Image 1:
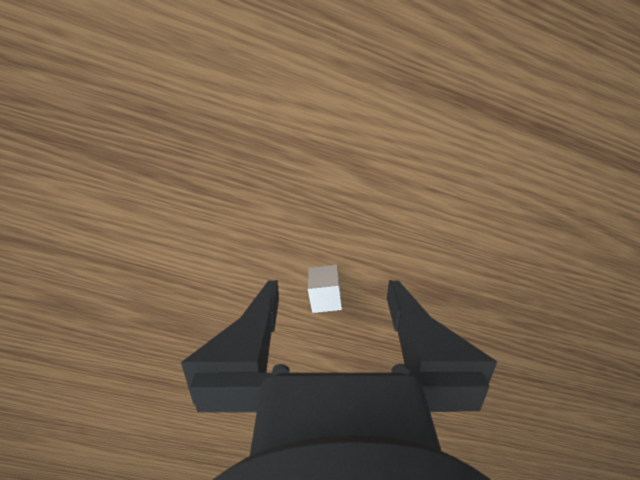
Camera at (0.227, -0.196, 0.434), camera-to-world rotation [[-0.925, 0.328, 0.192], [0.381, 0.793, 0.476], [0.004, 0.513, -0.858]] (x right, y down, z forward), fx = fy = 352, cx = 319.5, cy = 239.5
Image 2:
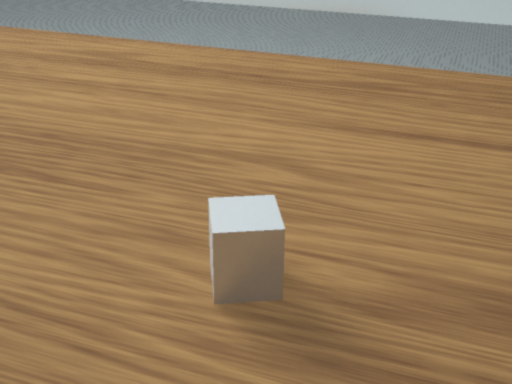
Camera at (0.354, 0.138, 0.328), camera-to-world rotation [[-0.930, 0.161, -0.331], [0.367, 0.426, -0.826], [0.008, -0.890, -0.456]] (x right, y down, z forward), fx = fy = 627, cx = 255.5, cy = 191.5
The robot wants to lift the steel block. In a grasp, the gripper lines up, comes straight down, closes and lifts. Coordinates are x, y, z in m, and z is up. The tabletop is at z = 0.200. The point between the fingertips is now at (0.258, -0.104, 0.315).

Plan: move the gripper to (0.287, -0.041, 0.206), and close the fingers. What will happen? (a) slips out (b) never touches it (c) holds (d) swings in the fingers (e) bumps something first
c
